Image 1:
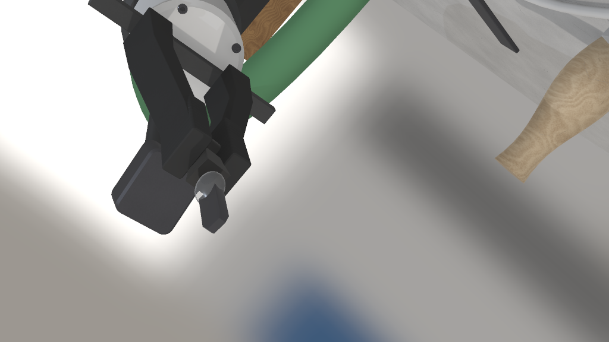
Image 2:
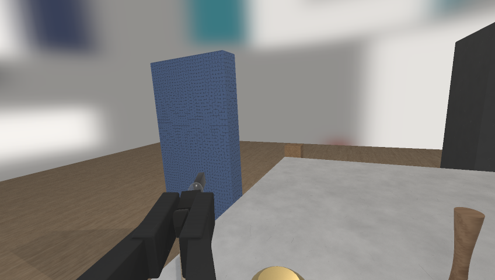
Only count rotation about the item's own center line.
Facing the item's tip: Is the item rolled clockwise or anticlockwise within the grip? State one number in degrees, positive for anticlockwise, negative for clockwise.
-6
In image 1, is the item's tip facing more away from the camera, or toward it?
toward
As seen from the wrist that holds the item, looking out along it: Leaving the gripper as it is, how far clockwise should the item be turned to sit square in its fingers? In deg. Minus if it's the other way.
6
